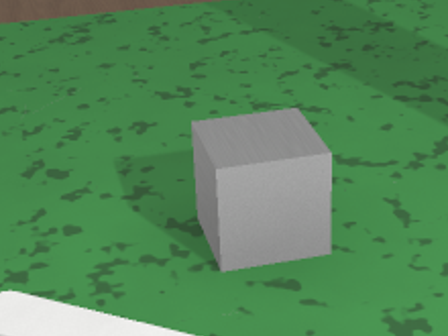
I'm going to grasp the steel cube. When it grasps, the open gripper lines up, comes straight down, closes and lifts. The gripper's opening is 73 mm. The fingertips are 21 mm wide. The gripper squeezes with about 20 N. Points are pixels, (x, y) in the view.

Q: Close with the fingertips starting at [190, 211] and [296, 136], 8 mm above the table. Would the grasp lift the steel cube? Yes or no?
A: No
